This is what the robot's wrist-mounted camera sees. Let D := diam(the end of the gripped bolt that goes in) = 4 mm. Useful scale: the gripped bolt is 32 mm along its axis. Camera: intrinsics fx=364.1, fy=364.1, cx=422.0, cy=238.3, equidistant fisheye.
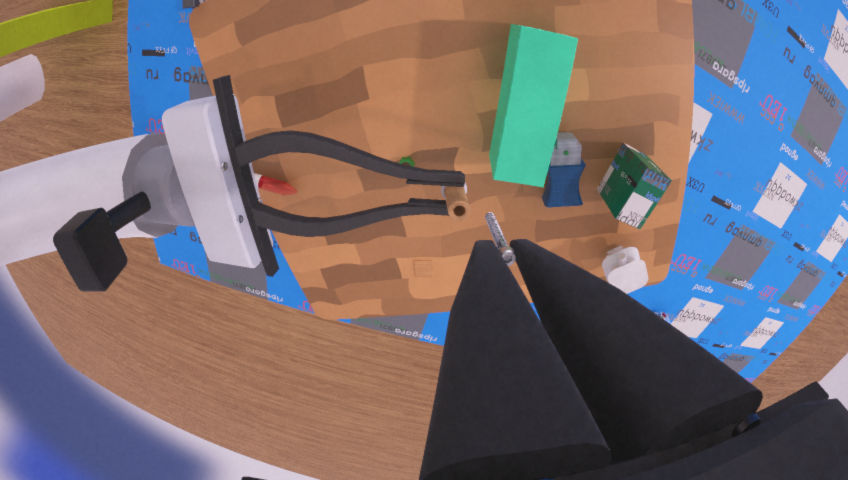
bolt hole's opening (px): (459, 211)
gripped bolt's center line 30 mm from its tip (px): (506, 255)
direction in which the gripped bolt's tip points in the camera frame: [-0.03, -0.49, 0.87]
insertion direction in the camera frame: [-0.02, -0.52, 0.85]
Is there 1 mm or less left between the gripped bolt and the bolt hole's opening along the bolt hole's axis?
no
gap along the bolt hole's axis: 0.009 m
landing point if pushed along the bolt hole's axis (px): (485, 206)
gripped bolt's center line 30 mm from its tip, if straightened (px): (505, 258)
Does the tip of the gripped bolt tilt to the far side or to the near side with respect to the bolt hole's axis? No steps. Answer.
far side
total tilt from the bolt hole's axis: 2°
